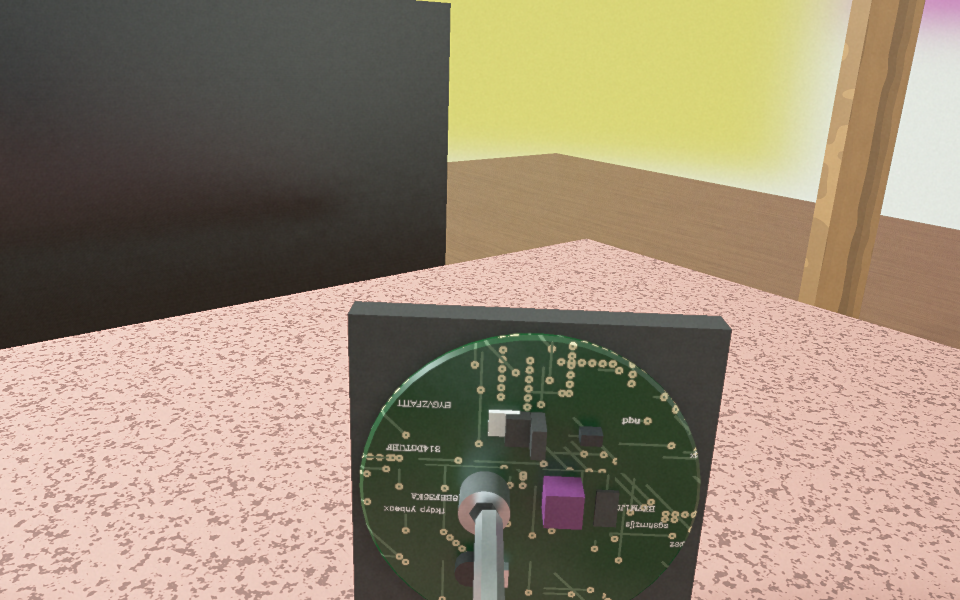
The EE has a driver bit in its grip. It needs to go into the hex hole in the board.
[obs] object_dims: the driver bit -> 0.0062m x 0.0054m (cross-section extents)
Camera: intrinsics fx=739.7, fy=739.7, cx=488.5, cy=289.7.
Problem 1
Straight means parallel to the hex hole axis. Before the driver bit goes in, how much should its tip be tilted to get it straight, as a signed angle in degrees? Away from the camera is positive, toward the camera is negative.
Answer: +1.7°

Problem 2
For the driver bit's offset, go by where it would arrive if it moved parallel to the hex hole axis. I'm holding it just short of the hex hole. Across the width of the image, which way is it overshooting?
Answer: To the right.

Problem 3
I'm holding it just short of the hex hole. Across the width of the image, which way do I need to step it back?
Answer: To the left.

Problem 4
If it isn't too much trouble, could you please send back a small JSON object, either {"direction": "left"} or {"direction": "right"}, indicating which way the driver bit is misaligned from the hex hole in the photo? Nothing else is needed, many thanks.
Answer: {"direction": "right"}
